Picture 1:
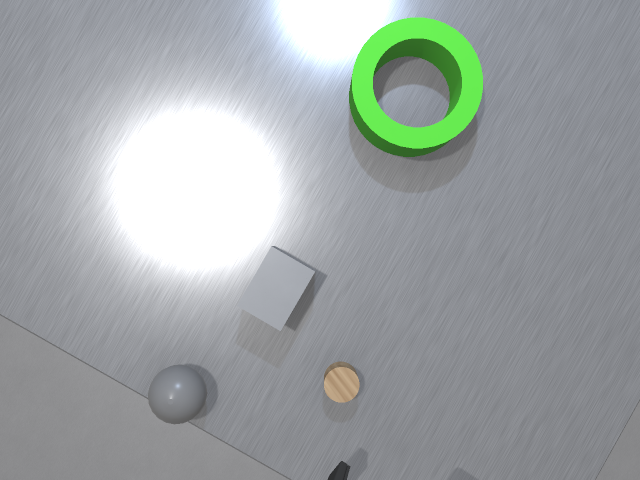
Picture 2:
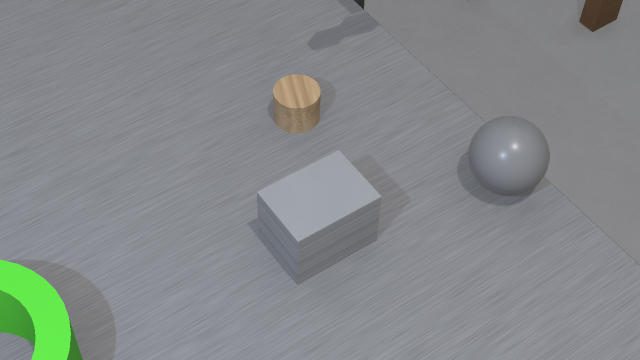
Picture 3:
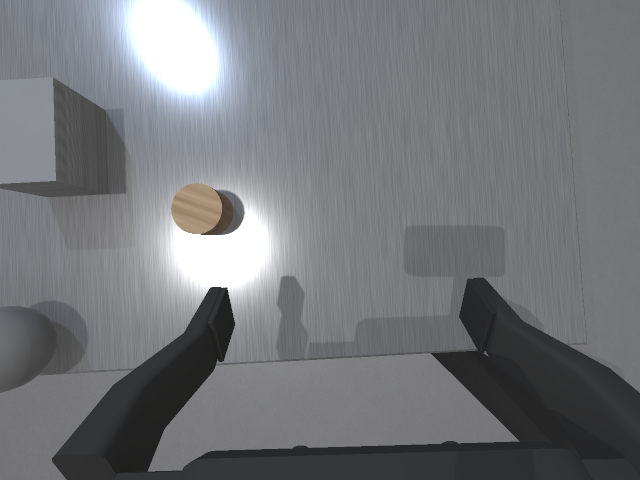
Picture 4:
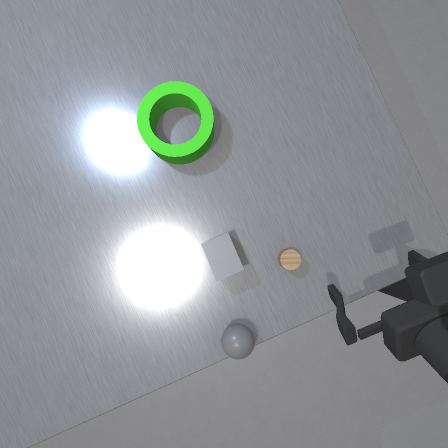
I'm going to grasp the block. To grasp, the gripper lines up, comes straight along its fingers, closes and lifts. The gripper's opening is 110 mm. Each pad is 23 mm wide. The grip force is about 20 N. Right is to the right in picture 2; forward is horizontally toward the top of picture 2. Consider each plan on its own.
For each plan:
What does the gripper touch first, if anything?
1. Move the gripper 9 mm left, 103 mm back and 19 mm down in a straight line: Nothing
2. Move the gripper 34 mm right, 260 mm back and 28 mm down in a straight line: The block
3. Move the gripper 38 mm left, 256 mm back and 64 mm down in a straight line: The block
